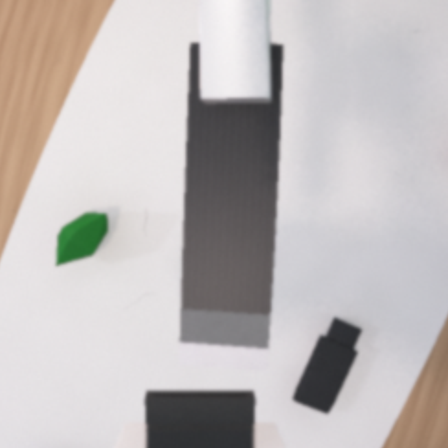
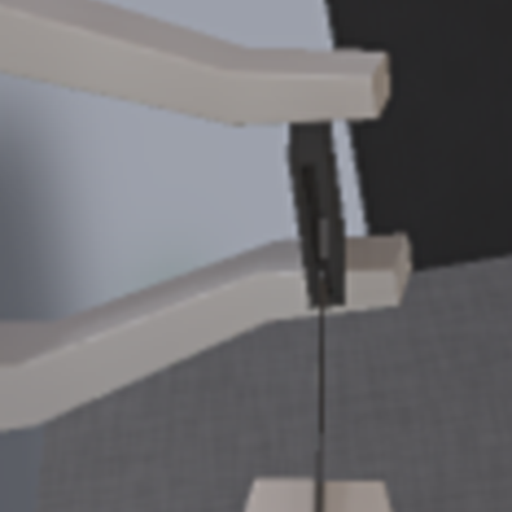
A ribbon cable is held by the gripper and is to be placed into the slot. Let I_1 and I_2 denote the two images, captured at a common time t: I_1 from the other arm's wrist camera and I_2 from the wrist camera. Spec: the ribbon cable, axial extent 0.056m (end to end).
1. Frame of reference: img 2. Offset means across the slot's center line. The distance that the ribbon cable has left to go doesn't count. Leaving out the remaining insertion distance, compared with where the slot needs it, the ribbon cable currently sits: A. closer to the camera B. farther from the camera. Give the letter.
B
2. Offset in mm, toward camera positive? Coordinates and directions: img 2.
-3.9 mm
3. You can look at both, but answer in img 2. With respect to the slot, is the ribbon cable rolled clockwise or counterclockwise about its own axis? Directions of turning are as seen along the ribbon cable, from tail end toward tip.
clockwise
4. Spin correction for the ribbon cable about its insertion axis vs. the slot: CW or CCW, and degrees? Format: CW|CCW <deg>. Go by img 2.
CCW 8.6
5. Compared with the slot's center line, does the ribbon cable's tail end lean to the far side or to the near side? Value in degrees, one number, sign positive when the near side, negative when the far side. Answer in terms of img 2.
-2.0
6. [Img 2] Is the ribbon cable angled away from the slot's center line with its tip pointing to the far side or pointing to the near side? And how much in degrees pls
near side, 2.0°
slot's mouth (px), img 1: (200, 394)
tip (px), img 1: (222, 367)
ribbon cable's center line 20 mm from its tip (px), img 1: (228, 253)
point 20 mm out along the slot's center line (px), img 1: (200, 282)
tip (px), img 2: (322, 281)
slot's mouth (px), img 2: (317, 232)
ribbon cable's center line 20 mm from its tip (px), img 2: (321, 372)
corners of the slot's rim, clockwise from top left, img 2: (301, 166), (313, 165), (332, 295), (320, 296)
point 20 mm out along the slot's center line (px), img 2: (314, 309)
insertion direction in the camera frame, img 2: [0.04, -0.47, 0.88]
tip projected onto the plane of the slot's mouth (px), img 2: (323, 263)
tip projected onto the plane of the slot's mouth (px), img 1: (222, 393)
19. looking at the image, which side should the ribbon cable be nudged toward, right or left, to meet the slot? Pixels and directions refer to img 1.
left
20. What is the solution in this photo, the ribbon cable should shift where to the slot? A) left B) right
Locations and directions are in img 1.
A
